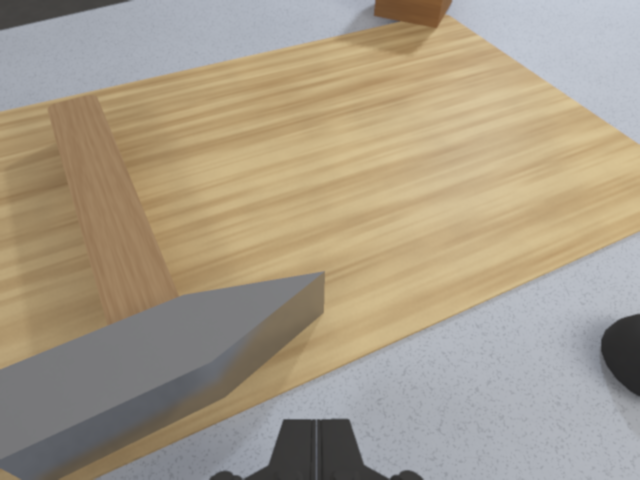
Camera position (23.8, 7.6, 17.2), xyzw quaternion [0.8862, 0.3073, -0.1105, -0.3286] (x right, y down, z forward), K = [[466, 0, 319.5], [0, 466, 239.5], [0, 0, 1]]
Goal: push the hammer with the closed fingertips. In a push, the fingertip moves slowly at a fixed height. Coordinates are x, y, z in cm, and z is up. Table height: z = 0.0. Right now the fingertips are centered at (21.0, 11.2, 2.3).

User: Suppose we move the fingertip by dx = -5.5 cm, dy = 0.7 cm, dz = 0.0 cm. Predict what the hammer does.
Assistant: It slides, and turns counterclockwise by about 20° (seen from above).
